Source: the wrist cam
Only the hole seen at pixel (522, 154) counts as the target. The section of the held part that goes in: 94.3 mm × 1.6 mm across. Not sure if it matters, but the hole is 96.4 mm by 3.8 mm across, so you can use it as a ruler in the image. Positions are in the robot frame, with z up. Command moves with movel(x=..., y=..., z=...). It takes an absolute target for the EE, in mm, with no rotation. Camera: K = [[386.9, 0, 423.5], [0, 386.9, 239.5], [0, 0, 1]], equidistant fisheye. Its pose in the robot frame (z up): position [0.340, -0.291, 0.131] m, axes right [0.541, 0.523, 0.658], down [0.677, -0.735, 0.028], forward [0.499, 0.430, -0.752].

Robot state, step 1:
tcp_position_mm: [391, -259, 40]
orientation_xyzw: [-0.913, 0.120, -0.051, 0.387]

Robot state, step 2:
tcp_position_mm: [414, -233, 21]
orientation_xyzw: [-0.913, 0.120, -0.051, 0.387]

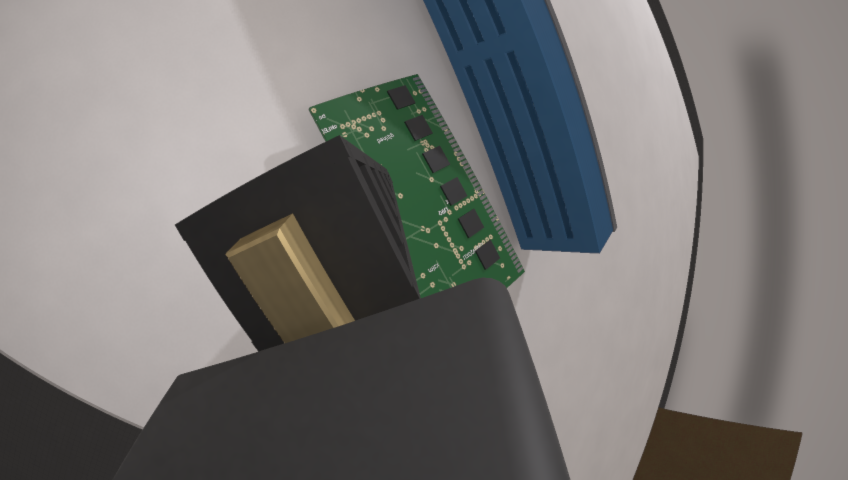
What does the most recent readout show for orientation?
[-0.913, 0.120, -0.051, 0.387]

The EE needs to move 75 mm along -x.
movel(x=339, y=-233, z=21)

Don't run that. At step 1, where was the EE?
[391, -259, 40]

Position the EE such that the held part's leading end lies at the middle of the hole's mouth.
movel(x=432, y=-198, z=21)
